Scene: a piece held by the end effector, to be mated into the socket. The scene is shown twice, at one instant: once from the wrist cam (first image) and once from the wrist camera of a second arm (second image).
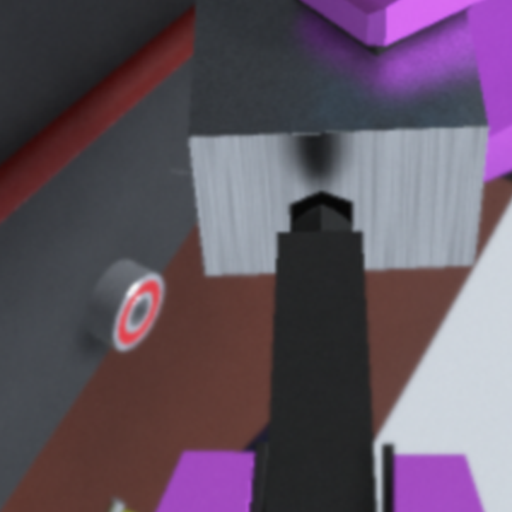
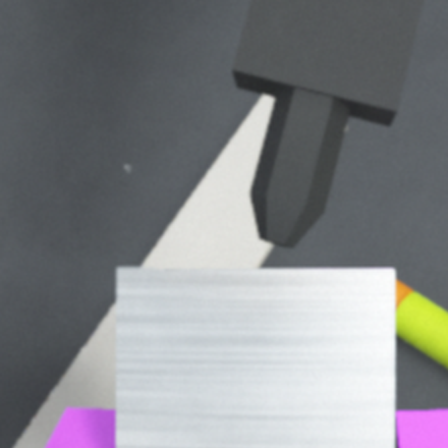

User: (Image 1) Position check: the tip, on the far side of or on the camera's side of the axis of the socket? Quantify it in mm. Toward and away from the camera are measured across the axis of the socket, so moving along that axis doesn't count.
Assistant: camera's side, 3.1 mm
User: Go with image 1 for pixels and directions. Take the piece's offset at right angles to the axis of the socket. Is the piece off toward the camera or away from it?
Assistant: toward
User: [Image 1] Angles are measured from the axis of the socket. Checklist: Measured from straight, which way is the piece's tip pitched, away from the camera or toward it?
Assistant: The tip is pitched 14.5° away from the camera.
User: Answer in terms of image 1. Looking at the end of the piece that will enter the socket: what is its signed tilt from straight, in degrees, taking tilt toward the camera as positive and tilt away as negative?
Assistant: -14.5°
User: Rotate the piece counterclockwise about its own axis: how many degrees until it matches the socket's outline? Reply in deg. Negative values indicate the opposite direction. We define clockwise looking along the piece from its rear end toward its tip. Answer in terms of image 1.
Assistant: -0.2
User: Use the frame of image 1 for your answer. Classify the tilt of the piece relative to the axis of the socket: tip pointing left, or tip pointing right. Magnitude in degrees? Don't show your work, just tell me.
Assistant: right, 1.3 deg
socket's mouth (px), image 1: [321, 215]
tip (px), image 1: [321, 218]
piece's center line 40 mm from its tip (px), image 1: [323, 451]
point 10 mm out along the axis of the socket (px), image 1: [324, 278]
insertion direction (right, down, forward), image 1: [-0.05, -0.70, 0.72]
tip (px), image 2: [275, 243]
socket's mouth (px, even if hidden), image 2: [246, 273]
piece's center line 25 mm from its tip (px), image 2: [333, 23]
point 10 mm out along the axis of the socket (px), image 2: [247, 179]
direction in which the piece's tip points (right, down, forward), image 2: [-0.25, 0.95, -0.18]
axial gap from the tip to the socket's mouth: 3.2 mm
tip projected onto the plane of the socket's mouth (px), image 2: [275, 273]
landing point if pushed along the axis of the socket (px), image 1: [320, 198]
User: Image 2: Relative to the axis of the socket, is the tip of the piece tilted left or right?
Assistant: left
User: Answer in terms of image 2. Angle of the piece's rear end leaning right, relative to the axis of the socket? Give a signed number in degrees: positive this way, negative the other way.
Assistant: 14.5
